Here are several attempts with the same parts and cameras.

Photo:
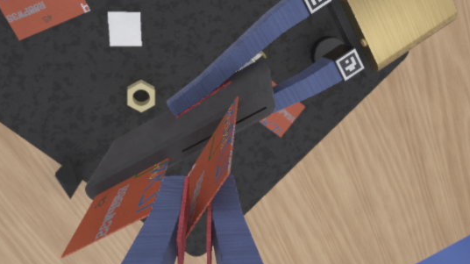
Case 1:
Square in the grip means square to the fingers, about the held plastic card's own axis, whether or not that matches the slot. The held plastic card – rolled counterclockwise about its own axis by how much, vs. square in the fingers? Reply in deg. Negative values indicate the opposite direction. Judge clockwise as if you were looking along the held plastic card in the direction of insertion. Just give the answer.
-30
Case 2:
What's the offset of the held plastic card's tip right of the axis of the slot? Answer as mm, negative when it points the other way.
-5.2
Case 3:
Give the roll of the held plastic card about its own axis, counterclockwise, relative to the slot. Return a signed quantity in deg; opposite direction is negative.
+29
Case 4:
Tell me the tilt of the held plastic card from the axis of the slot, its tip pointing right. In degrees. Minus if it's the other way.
+1
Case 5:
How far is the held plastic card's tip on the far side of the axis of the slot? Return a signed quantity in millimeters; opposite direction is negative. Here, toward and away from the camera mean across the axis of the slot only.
+4.0
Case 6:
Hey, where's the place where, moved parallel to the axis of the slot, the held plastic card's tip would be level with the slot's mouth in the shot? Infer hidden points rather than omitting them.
[212, 135]

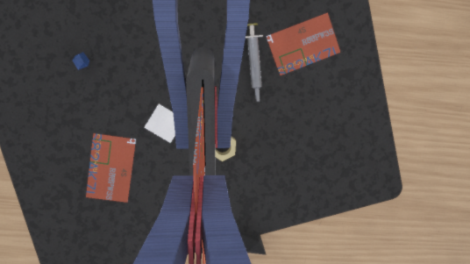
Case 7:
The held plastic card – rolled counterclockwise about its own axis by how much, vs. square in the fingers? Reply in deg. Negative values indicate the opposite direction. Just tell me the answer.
0
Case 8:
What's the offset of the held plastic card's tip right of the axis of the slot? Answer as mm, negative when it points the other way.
0.0
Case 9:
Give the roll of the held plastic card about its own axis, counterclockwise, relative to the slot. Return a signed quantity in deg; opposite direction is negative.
0
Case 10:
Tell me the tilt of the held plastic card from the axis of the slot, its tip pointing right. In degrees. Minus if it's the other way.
0
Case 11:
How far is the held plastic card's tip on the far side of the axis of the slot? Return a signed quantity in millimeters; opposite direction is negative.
0.0
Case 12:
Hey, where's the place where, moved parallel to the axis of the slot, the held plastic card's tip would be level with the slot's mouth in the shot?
[203, 124]

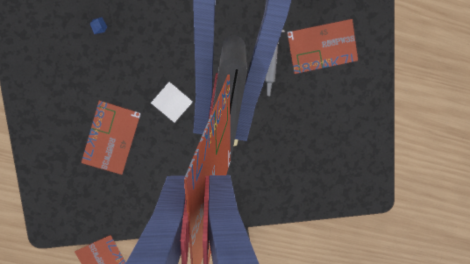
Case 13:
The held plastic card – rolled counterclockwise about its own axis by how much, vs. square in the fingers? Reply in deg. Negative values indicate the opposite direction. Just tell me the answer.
+1
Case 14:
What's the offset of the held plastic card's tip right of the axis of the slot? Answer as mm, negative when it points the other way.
+0.2
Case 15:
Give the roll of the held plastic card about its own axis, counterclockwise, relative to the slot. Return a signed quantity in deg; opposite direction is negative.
+9
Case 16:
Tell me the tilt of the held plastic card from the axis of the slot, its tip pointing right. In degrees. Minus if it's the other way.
+9
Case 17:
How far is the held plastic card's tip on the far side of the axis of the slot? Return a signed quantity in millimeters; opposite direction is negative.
-2.7
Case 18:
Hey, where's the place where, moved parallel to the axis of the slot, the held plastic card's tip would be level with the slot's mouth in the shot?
[229, 110]

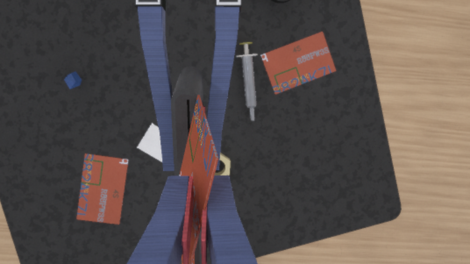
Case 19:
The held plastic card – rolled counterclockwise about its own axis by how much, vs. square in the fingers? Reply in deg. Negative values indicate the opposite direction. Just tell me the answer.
-14
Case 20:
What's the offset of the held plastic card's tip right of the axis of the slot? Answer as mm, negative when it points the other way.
-1.3
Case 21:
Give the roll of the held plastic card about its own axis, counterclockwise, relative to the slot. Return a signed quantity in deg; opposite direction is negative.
-14
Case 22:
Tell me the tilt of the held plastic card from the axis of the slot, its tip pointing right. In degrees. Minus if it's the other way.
-6
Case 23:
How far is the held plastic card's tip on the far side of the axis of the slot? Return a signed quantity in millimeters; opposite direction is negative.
-3.6
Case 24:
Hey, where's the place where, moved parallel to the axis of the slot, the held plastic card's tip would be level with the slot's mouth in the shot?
[188, 139]

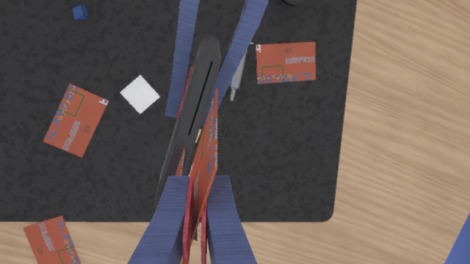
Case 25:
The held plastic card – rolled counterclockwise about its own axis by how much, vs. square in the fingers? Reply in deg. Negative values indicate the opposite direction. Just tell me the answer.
-17
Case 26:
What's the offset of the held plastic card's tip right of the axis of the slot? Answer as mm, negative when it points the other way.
+3.6
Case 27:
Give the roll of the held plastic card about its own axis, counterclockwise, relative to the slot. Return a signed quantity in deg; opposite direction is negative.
+1
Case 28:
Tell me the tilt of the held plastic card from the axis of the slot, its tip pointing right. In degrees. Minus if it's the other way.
0
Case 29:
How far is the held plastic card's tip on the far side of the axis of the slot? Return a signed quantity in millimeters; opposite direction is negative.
+0.7
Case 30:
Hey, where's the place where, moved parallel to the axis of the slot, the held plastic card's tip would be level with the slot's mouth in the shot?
[205, 101]

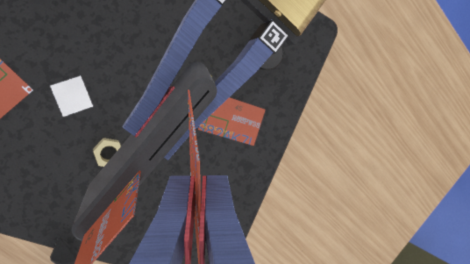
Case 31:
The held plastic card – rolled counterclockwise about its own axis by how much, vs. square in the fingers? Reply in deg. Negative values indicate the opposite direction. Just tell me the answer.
0
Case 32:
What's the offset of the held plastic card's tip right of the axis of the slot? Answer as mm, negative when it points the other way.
+5.7
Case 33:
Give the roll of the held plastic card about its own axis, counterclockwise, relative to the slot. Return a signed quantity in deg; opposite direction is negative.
+41
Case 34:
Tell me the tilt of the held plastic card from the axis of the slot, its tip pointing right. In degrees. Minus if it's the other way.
+1
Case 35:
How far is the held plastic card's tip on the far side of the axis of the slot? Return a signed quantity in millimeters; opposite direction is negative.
+2.2
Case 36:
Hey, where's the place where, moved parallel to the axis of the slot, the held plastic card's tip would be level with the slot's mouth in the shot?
[188, 128]

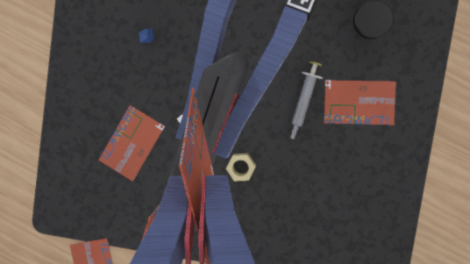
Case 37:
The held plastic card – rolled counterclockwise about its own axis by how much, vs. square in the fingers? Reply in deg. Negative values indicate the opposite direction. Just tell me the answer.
+11
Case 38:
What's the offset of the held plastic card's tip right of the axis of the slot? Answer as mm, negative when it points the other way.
+1.9
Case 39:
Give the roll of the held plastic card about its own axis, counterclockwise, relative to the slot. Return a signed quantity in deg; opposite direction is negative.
+29
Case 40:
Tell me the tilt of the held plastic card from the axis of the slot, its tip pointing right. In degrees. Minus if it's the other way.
-15
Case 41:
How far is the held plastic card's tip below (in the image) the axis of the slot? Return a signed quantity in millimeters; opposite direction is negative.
+5.5
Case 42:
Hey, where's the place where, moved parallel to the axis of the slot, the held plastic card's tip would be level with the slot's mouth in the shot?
[207, 130]

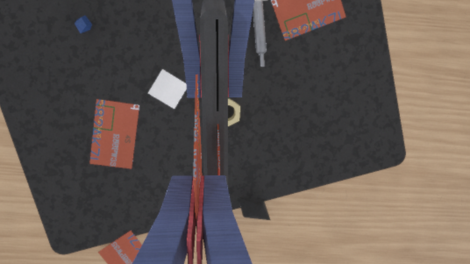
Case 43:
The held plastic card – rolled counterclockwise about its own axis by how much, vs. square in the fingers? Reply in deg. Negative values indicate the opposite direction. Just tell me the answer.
+1
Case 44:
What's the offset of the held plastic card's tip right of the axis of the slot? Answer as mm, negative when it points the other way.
-9.6
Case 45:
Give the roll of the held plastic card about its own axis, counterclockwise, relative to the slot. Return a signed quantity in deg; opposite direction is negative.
+1
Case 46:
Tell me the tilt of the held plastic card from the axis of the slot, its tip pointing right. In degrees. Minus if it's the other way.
-1
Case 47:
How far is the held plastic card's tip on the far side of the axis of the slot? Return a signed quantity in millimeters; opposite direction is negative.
+22.6
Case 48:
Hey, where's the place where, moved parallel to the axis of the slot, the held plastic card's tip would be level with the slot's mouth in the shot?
[200, 103]
